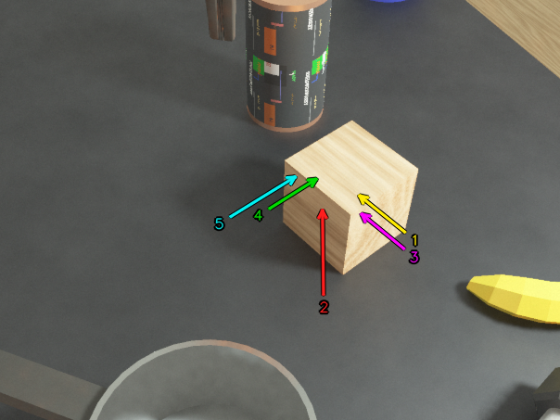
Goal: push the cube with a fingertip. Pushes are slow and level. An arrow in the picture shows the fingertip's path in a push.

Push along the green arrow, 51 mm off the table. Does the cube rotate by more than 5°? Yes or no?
Yes
